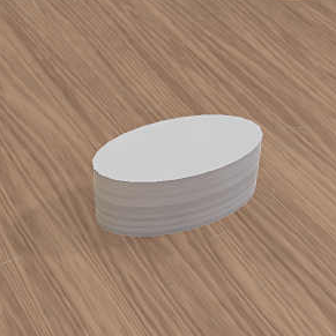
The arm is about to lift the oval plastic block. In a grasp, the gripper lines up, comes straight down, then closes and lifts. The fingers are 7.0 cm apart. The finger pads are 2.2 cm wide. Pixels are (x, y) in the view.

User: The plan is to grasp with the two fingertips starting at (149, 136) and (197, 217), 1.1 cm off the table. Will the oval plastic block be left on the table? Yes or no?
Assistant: No
